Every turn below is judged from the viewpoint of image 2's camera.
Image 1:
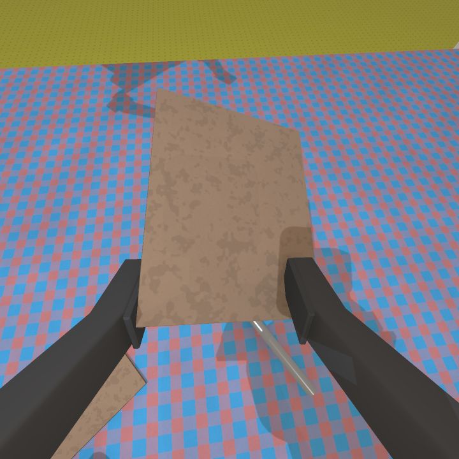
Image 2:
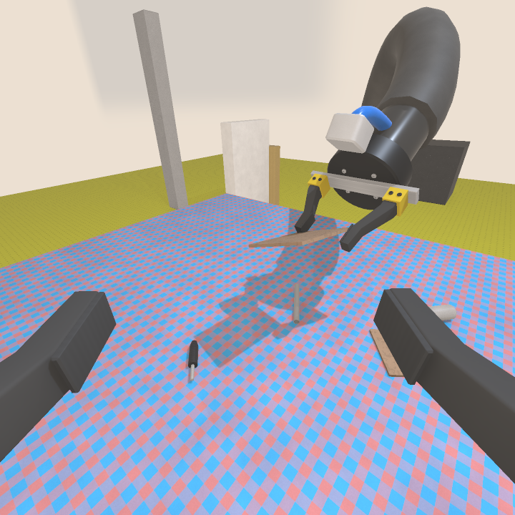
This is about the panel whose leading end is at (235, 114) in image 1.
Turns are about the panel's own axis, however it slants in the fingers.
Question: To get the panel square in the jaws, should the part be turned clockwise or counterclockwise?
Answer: Clockwise
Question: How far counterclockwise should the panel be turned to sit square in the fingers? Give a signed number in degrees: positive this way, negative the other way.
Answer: -21
